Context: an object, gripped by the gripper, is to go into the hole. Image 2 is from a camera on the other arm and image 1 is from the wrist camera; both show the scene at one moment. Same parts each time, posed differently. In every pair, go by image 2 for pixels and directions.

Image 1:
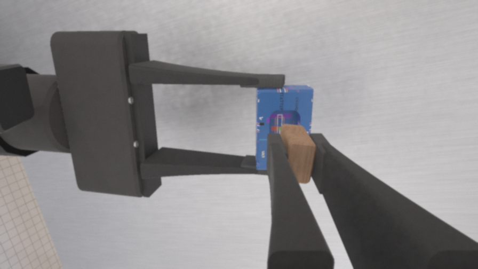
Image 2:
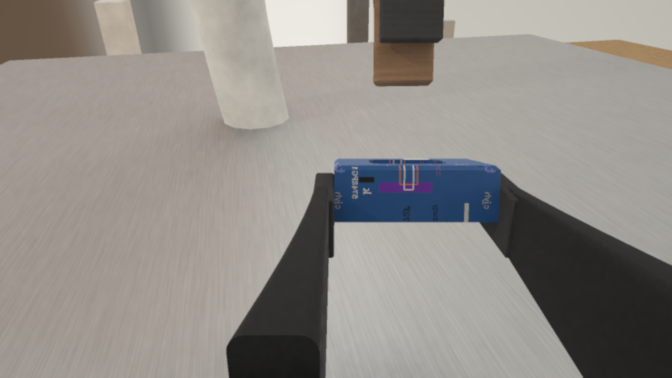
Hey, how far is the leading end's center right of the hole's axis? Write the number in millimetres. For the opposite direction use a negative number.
-2
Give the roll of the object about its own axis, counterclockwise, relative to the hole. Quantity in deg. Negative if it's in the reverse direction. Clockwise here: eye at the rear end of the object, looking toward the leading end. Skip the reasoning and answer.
-7.0
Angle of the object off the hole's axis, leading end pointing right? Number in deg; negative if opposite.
0.0
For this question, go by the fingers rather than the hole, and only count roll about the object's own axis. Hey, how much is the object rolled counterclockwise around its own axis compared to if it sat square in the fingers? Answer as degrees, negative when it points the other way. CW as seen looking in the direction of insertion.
-7.0
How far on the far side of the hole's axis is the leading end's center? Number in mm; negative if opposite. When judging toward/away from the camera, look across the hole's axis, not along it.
-1
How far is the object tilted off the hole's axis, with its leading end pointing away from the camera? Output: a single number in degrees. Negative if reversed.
0.0
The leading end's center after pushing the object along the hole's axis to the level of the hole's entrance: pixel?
[400, 161]

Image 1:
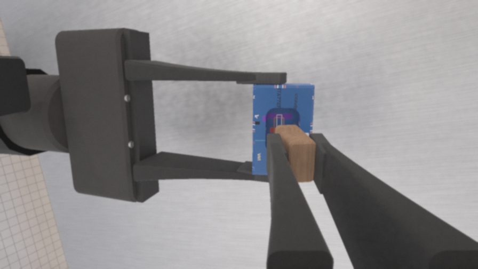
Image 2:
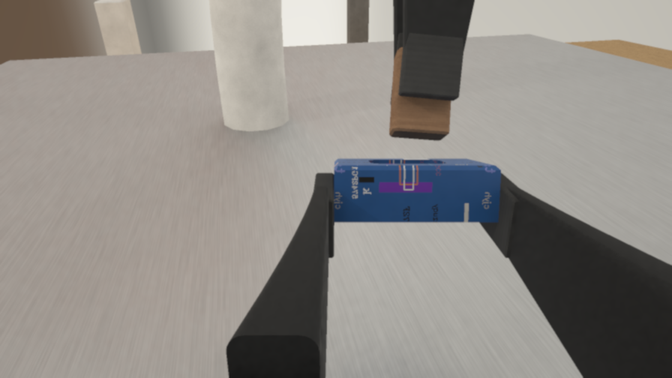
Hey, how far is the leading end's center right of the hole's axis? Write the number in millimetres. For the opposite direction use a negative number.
4
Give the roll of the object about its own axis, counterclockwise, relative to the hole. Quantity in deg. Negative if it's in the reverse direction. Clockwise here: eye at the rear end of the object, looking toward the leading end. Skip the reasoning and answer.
0.0
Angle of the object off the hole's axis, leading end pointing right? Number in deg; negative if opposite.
-2.0
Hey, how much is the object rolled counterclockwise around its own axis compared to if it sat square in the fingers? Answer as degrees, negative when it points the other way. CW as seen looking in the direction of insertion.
-0.3
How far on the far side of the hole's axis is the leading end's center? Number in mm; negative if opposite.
3
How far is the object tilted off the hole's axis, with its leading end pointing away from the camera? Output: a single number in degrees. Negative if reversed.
-13.7
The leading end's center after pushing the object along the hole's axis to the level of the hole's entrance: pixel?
[417, 161]

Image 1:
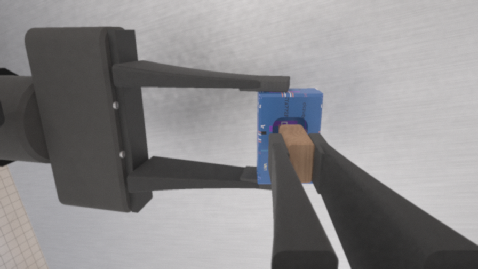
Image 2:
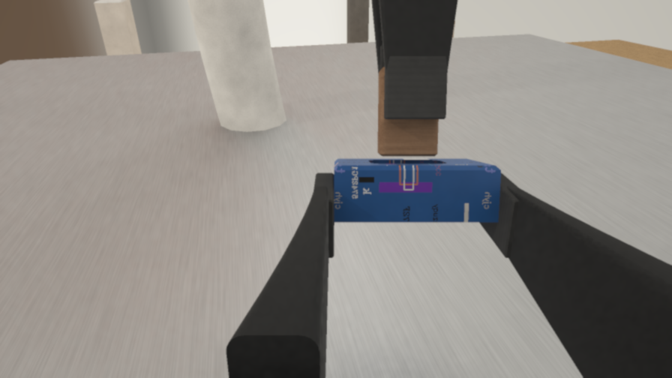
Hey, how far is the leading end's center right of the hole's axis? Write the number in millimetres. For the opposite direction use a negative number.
0
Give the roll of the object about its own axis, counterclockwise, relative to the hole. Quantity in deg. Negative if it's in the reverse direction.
0.0
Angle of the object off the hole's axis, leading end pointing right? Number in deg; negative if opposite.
0.0
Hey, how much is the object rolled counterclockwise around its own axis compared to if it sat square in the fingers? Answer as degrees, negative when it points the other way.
0.0
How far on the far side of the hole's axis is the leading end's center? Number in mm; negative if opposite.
0
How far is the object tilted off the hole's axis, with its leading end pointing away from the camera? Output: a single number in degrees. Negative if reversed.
0.0
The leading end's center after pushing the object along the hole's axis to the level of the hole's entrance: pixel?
[406, 161]

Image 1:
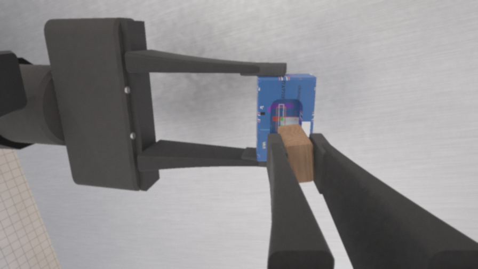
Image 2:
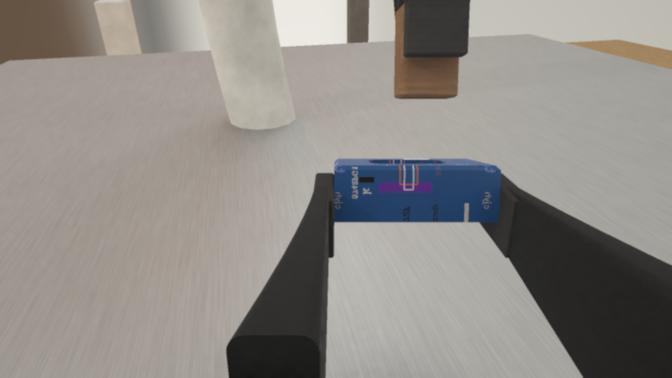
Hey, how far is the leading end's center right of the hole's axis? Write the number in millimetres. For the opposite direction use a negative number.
6
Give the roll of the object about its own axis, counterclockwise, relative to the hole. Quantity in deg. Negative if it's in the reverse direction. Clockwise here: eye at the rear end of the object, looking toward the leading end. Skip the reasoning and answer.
6.6
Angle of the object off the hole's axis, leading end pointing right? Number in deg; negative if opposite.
0.0
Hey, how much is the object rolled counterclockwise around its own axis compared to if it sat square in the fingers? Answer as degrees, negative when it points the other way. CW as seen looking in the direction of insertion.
6.6
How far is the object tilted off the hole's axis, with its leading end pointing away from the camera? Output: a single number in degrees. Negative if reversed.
0.0
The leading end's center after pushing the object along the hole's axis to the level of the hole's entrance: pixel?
[423, 161]

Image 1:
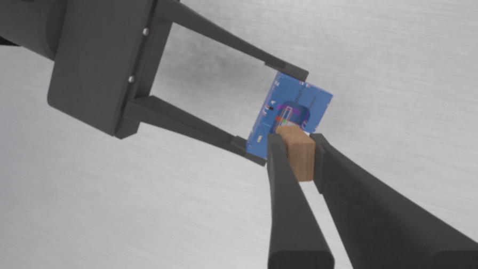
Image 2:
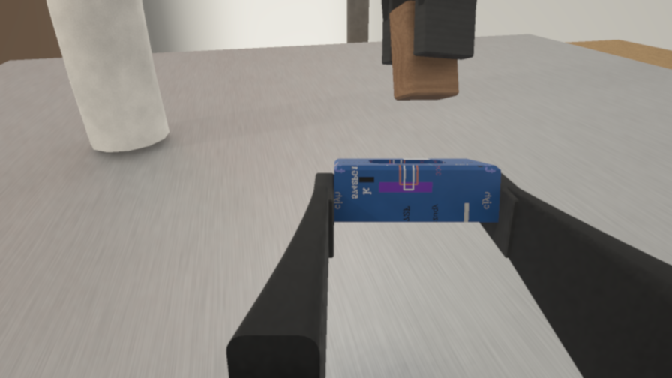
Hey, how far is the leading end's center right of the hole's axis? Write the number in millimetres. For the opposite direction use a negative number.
7
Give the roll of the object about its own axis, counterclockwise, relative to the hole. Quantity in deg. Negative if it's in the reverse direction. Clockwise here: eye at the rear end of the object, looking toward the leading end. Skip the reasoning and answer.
22.9
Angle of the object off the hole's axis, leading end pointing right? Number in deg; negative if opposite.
4.3
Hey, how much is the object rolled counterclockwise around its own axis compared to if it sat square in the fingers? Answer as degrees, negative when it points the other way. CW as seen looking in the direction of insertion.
0.1
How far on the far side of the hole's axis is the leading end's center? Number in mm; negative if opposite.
-2
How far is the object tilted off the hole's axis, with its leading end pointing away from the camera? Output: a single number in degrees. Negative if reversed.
-3.1
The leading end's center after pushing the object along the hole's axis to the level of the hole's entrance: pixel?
[424, 162]

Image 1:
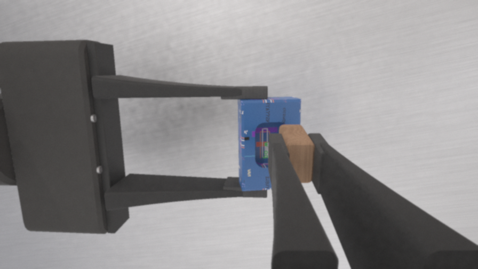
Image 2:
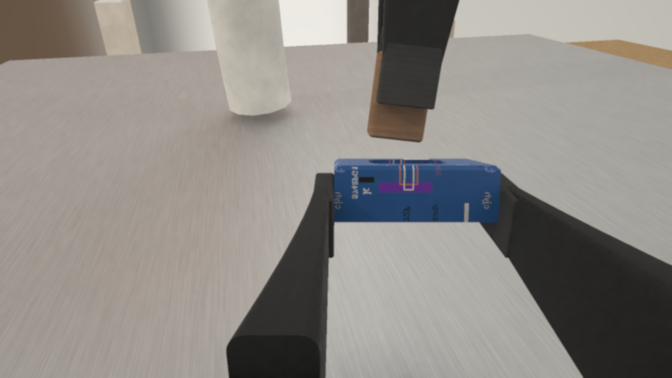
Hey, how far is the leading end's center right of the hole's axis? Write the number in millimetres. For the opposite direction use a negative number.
-5
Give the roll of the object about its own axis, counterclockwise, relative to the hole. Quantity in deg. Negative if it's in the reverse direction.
0.0
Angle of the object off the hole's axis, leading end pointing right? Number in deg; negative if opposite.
-7.3
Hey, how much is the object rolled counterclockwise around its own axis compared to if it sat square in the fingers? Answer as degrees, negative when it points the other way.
0.0
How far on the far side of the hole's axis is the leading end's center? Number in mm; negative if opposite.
8
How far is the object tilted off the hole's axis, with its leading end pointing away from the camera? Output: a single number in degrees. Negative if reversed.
6.2
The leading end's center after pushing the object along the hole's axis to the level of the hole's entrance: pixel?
[393, 159]
